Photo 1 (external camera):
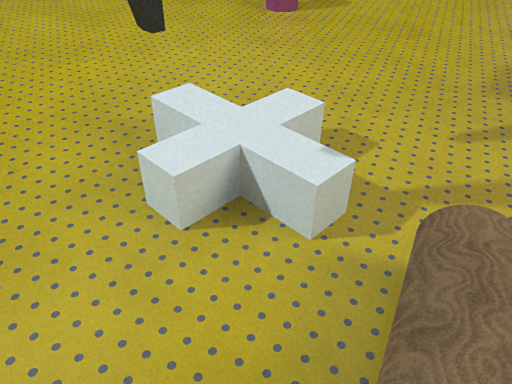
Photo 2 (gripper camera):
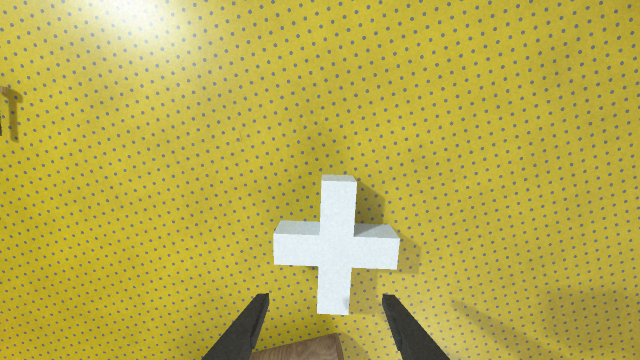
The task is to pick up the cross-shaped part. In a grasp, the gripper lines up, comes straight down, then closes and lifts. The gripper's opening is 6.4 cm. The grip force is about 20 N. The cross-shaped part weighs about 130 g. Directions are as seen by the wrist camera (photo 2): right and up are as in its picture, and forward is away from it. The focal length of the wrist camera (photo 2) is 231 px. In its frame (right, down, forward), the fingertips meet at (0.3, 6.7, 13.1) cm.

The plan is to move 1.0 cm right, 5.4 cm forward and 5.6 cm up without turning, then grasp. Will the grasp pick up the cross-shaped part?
Yes

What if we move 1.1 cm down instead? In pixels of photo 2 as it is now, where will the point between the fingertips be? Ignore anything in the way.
(325, 317)

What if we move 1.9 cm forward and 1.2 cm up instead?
(324, 264)
